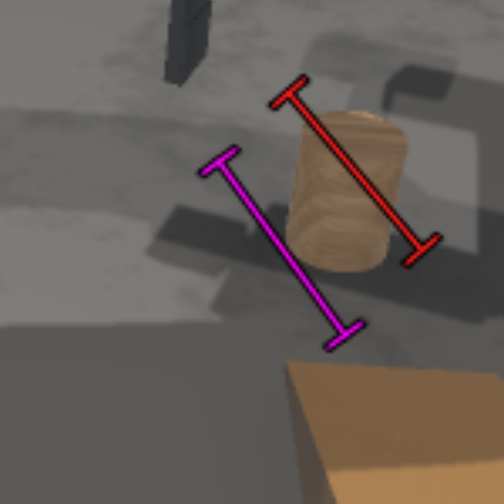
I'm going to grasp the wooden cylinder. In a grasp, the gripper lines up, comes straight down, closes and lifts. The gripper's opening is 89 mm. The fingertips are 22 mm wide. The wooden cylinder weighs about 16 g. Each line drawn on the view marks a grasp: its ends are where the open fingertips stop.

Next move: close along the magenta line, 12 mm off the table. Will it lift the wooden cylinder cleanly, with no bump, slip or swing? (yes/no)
no
